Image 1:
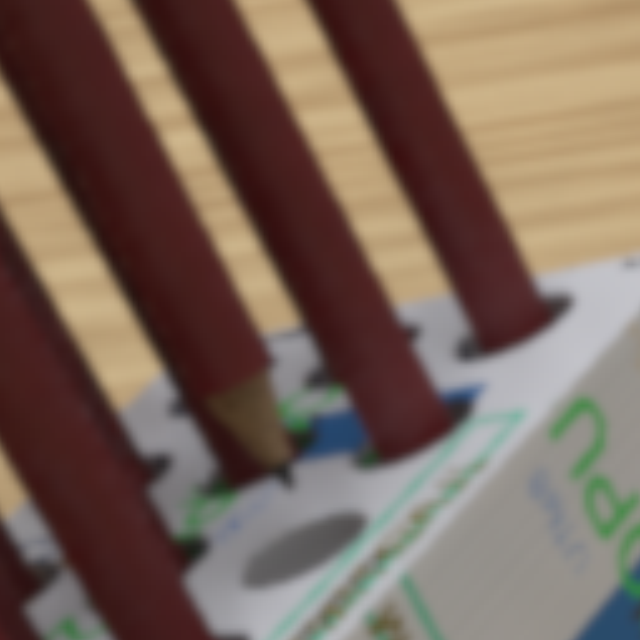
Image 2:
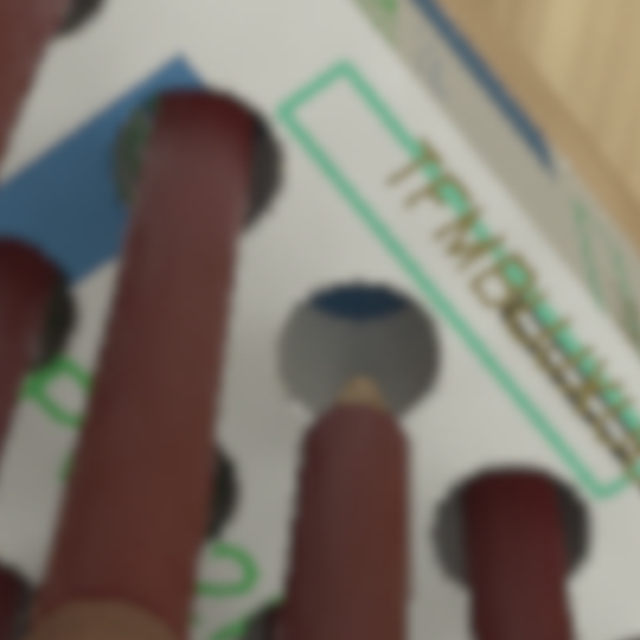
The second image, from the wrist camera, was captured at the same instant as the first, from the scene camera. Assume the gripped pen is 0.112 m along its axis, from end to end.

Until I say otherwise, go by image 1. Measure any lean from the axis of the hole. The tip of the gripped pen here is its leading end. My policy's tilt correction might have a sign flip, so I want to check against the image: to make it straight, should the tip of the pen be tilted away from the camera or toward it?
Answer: The tip should be tilted away from the camera.

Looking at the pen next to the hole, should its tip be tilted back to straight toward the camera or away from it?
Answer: Its tip should be tilted back away from the camera.

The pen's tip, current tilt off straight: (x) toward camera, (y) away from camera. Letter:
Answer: x

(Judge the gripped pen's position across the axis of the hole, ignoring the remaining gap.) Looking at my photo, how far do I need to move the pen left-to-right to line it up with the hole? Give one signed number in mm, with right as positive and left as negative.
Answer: -2.0 mm

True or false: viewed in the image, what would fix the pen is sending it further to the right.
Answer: False

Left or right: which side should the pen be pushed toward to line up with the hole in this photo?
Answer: left
